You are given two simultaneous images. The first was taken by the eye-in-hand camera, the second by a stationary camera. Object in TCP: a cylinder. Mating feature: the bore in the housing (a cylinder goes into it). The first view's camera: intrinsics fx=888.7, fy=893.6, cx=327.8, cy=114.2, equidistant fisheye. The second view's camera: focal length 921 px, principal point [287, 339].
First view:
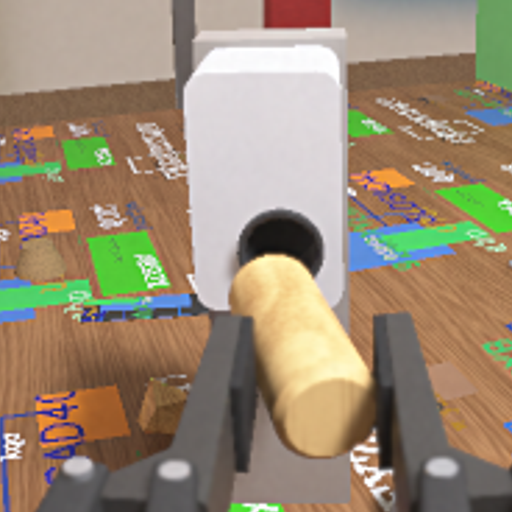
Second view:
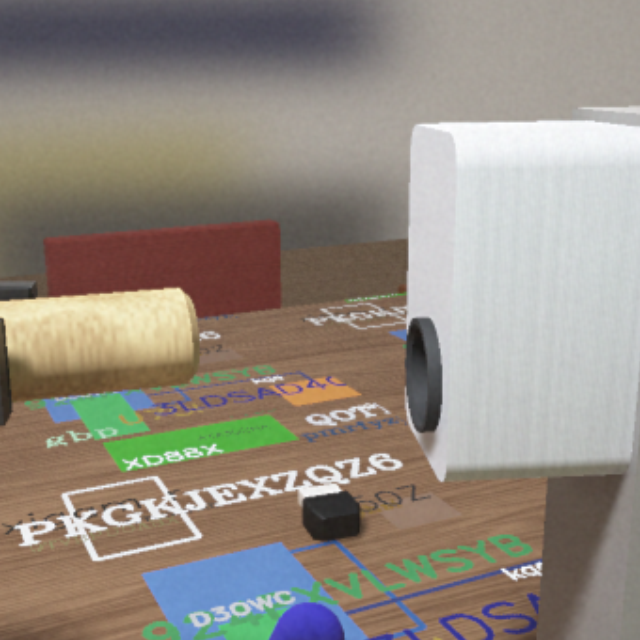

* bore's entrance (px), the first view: [280, 253]
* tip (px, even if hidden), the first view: [270, 293]
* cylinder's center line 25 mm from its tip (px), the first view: [291, 337]
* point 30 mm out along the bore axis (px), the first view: [275, 295]
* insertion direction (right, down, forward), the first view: [0.00, -0.24, 0.97]
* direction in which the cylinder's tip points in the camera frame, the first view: [-0.25, -0.22, 0.94]
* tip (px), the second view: [190, 335]
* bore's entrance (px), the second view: [416, 374]
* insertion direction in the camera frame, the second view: [1.00, -0.03, 0.06]
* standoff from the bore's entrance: 52.6 mm
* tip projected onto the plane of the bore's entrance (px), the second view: [417, 328]
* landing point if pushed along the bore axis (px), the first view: [280, 218]
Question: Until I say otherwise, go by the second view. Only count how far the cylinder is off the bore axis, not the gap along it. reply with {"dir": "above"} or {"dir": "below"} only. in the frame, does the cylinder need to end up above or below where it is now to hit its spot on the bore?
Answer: {"dir": "below"}
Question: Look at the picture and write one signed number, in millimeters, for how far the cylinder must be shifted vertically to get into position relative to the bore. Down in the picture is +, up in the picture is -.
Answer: +11.0 mm
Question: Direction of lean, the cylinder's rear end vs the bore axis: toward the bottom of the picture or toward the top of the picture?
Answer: down
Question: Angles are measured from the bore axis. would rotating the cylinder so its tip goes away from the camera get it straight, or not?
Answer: no
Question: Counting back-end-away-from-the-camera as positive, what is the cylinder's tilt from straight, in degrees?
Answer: -14.0 degrees
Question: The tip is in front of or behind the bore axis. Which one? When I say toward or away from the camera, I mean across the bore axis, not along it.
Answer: in front
